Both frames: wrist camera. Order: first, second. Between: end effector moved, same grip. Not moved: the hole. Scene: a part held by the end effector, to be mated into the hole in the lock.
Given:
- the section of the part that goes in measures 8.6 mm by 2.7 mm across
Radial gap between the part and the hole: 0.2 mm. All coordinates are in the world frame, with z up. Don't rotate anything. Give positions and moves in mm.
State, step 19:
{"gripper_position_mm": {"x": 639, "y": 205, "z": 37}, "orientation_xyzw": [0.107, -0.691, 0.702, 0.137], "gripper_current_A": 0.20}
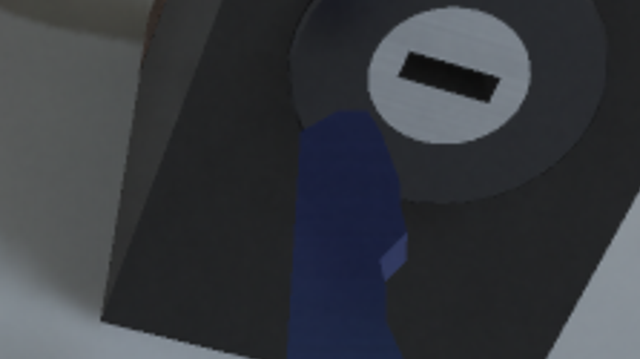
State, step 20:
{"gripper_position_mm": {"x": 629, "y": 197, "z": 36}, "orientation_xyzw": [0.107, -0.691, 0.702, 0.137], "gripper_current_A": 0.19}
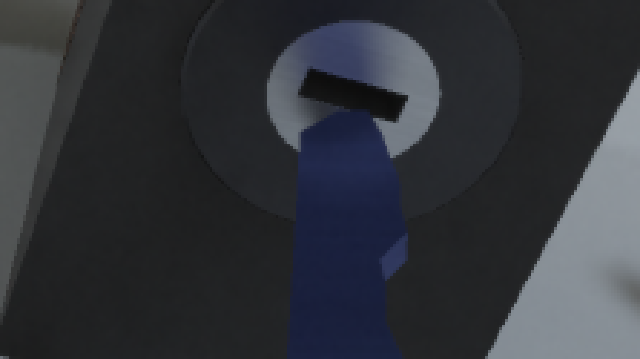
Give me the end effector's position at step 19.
{"x": 639, "y": 205, "z": 37}
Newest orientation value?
[0.107, -0.691, 0.702, 0.137]
